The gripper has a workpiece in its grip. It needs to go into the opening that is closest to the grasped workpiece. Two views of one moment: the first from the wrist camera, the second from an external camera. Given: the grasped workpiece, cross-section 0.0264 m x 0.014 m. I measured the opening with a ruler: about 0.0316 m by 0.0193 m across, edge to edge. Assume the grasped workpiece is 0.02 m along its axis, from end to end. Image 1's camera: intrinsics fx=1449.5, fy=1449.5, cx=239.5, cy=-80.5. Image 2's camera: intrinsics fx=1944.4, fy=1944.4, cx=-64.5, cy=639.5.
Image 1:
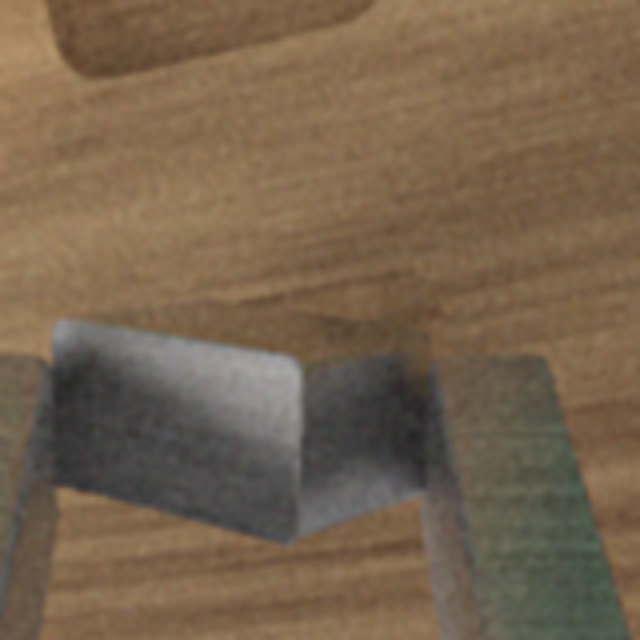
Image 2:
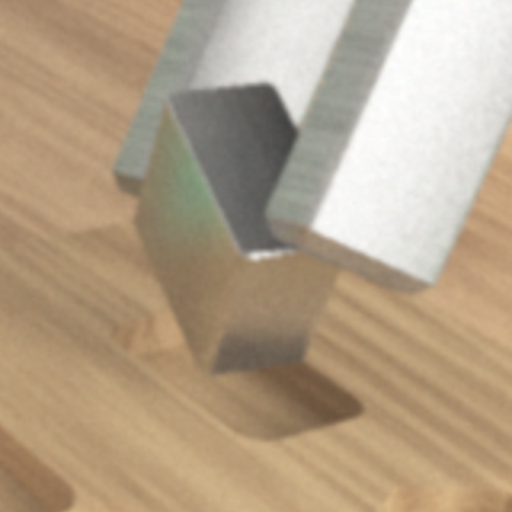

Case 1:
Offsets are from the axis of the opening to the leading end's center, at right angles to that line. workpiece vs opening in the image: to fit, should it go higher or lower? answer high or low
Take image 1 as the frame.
low
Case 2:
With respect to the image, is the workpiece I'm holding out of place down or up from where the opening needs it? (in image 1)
up
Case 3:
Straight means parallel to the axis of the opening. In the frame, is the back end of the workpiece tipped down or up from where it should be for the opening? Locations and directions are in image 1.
up
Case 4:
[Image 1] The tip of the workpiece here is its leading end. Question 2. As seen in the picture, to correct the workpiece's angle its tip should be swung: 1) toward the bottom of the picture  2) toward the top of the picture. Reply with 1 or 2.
2
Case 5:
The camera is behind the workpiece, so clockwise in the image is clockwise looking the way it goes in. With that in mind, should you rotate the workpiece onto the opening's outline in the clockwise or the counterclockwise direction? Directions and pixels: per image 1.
Rotate it in the counterclockwise direction.
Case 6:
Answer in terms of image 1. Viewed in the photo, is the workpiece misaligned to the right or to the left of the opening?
Right
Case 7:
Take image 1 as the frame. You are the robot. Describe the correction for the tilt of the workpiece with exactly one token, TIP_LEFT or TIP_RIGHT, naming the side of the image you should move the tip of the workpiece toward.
TIP_LEFT
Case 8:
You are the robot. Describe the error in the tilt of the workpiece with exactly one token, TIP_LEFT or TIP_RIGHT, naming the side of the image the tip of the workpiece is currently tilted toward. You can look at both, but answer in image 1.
TIP_RIGHT
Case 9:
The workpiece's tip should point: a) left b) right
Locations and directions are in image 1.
a
